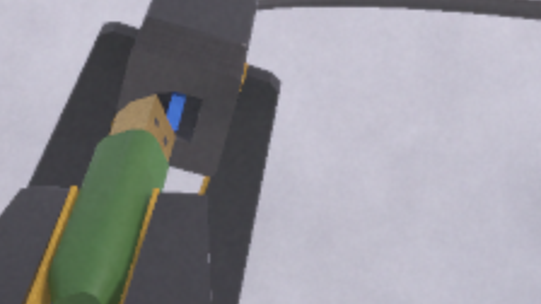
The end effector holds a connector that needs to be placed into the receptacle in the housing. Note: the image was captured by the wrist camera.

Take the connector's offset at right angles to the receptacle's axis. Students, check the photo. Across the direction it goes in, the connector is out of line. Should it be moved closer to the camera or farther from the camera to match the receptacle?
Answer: Farther

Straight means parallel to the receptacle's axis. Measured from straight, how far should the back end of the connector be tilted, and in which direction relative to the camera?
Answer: 2°, toward the camera

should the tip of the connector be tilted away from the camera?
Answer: yes

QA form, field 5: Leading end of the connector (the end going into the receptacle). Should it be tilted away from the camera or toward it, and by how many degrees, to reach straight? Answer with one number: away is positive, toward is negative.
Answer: 2°

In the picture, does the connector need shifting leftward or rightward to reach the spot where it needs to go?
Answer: It needs shifting rightward.

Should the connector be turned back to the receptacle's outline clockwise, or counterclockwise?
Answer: clockwise
